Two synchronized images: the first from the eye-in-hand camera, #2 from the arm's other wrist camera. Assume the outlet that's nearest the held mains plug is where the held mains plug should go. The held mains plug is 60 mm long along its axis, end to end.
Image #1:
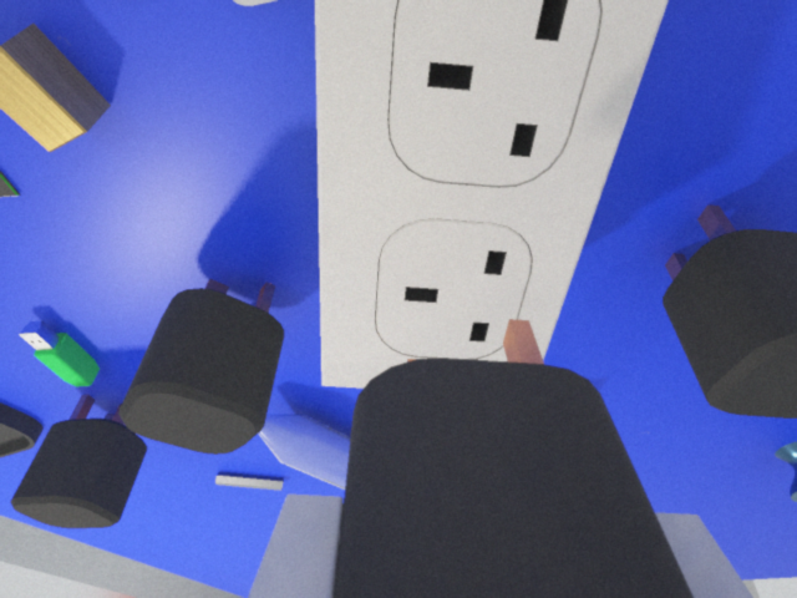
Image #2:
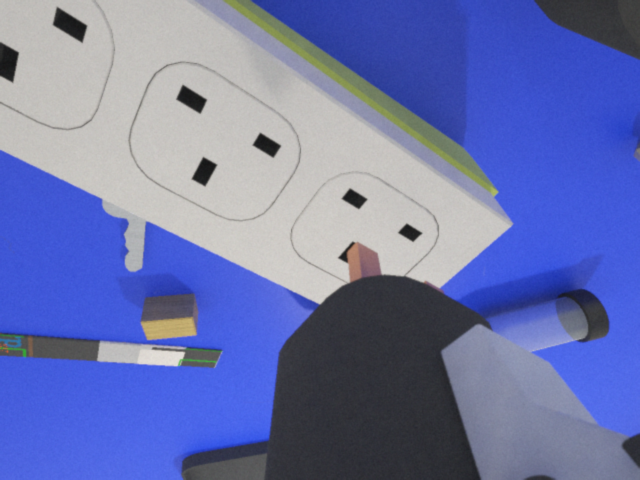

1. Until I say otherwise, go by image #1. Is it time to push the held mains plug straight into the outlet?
Yes. It's lined up and straight, so slide it straight in.
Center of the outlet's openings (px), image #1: (450, 296)
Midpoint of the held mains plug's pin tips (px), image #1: (460, 367)
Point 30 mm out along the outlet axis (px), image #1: (462, 380)
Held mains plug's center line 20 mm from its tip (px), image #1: (471, 444)
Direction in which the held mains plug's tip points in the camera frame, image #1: [0.00, -0.58, 0.81]
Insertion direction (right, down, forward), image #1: [0.01, -0.58, 0.81]
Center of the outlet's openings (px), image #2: (364, 237)
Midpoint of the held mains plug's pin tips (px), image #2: (373, 293)
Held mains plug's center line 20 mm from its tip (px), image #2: (383, 355)
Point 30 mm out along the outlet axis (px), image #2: (374, 304)
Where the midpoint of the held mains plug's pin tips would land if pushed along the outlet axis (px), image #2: (364, 237)
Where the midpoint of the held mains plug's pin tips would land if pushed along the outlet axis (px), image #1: (450, 297)
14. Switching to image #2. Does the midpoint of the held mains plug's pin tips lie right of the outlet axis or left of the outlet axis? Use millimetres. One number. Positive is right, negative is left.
0.1
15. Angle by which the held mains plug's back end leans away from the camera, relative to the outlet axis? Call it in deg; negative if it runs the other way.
-0.1
